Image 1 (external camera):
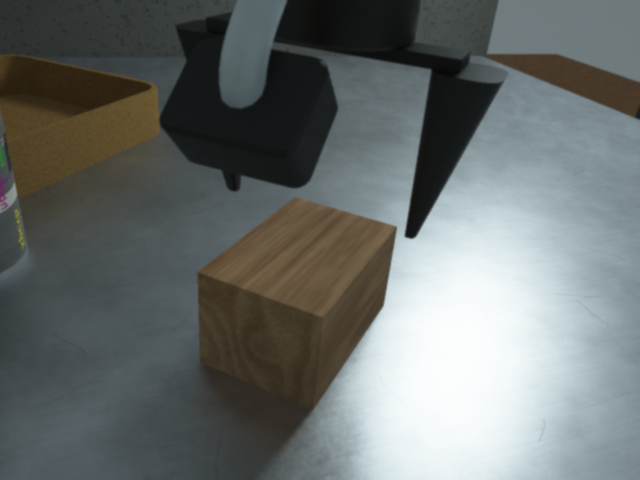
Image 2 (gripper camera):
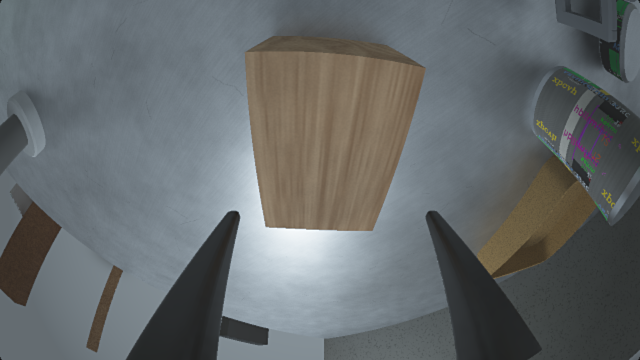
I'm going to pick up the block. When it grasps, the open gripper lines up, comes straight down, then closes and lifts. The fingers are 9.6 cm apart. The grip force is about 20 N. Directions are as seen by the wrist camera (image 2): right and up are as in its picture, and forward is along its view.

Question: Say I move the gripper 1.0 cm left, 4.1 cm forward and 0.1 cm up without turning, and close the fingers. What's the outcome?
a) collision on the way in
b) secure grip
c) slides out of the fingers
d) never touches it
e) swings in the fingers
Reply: c

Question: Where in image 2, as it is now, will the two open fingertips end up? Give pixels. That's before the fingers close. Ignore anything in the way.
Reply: (246, 203) and (386, 204)

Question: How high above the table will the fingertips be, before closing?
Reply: 3.0 cm
